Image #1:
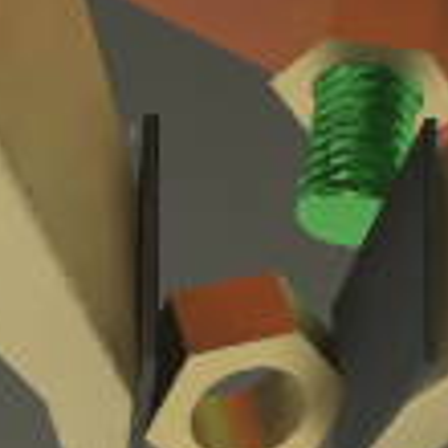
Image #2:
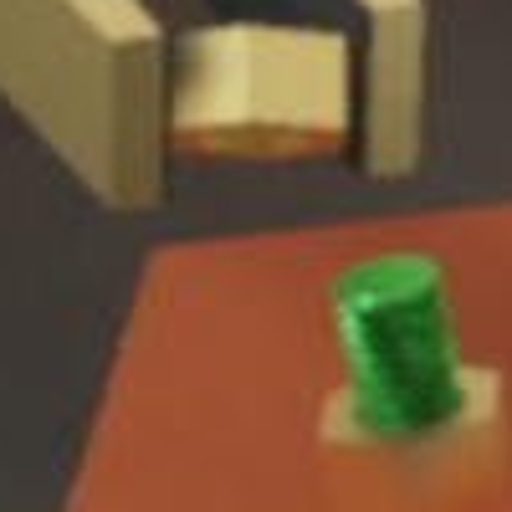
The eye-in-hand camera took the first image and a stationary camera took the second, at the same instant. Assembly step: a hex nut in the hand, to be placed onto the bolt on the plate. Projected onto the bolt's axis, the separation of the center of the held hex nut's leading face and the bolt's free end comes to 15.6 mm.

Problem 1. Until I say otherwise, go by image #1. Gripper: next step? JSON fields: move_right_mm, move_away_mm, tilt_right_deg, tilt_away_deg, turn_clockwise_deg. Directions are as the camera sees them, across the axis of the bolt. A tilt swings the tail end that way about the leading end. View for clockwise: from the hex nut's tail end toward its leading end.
{"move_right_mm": 8.7, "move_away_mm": 2.7, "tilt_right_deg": -20, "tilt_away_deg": 26, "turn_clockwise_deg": 0}

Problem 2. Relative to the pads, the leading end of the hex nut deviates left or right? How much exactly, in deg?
10° left
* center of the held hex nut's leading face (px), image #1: (227, 349)
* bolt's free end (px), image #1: (346, 221)
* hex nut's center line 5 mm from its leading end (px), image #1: (240, 387)
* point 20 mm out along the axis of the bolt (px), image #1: (312, 422)
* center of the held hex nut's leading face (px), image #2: (254, 141)
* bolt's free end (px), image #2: (385, 277)
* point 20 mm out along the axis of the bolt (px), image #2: (346, 74)
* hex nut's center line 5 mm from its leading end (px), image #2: (254, 85)
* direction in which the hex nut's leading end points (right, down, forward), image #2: [0.02, 0.99, -0.13]
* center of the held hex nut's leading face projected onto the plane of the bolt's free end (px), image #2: (287, 299)
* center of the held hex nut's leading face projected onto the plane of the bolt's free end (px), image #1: (255, 192)

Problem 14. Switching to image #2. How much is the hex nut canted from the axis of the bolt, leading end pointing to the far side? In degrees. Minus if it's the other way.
-31
